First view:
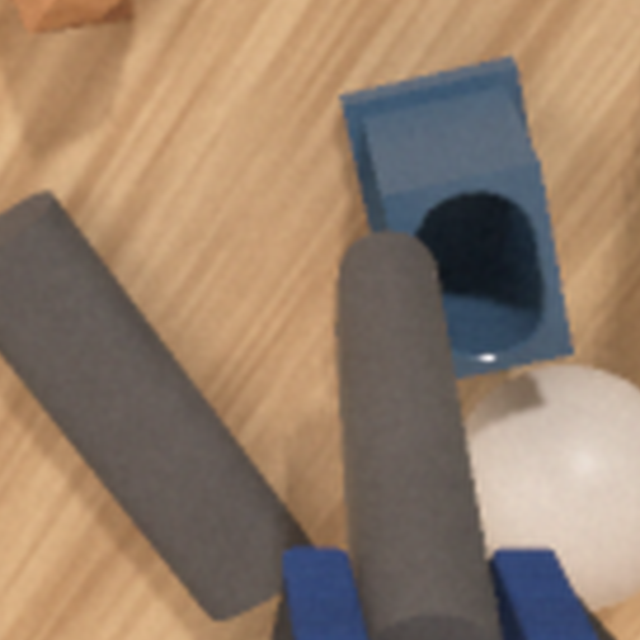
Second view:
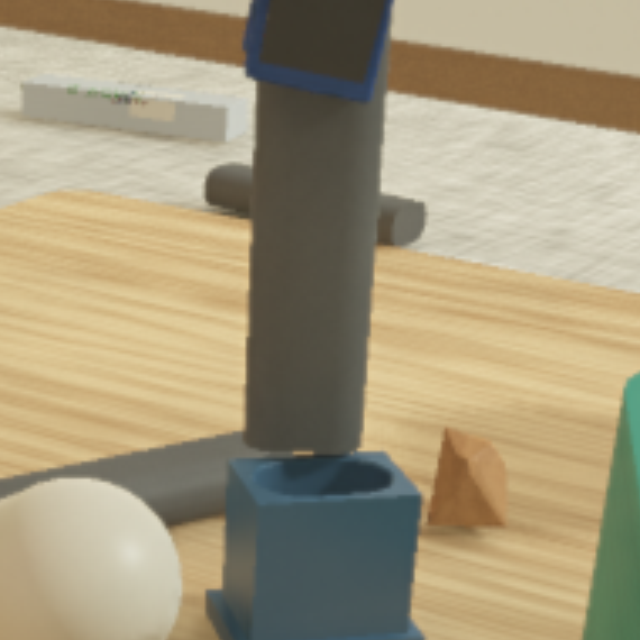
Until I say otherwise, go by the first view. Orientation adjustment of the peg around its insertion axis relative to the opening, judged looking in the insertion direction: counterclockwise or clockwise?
counterclockwise

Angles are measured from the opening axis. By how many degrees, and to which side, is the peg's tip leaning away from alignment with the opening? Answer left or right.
3 degrees, right

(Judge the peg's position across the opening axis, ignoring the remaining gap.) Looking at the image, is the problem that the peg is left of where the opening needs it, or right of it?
It's left of it.
